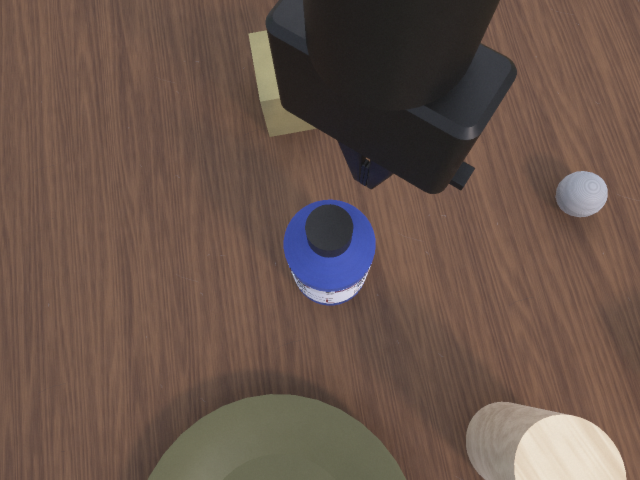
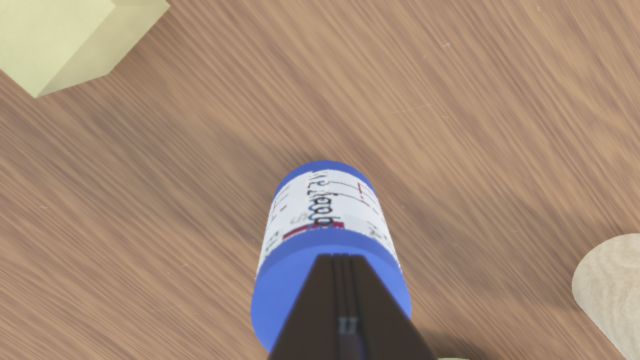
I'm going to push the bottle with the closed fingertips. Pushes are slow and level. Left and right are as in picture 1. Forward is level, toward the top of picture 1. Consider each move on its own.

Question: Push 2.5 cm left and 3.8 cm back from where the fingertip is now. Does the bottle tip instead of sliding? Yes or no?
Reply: Yes

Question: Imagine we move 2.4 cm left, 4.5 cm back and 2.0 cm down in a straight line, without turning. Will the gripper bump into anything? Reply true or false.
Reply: true
